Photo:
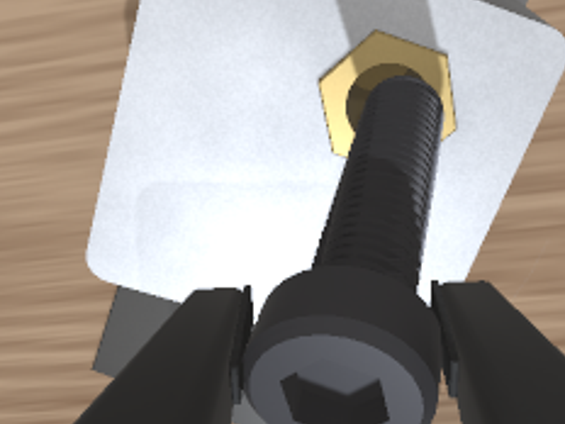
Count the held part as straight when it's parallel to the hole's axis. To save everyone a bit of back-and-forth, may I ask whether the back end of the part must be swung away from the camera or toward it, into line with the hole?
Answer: Toward
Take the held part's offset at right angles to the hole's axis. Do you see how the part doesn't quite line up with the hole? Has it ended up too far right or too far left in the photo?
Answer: It's ended up too far right.
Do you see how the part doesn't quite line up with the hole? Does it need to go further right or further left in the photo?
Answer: It needs to go further left.
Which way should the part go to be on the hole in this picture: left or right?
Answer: left
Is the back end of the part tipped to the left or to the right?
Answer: left
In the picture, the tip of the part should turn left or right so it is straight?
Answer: left
